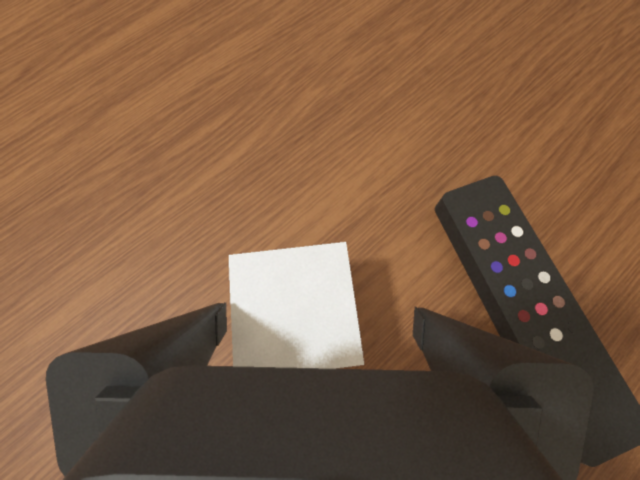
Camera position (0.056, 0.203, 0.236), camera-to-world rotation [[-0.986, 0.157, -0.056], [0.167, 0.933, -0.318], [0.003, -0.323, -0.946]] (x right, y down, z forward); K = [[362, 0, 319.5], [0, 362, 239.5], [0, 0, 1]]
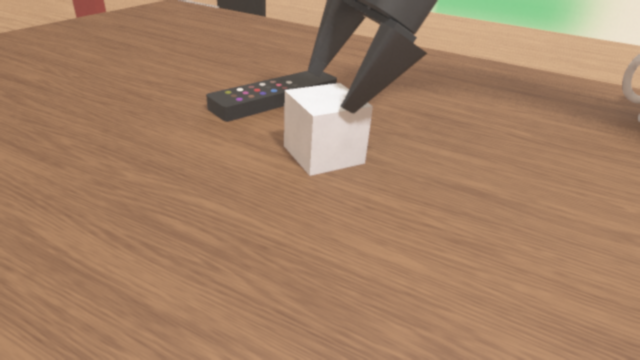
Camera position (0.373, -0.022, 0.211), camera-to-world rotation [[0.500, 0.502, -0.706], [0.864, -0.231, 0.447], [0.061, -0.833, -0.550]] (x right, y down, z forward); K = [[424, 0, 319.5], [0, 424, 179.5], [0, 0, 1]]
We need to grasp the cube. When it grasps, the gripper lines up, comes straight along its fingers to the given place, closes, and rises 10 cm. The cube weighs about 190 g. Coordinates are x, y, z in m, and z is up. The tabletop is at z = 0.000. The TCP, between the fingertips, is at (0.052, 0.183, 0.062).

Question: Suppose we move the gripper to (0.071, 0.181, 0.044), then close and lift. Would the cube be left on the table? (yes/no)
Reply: no

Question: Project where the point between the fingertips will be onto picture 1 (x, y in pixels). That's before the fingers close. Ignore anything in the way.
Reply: (282, 324)

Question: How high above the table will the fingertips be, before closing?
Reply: 0.044 m

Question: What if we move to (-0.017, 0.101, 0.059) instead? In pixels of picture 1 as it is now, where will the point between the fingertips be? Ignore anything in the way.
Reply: (416, 152)

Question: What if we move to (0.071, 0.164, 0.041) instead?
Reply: (279, 294)
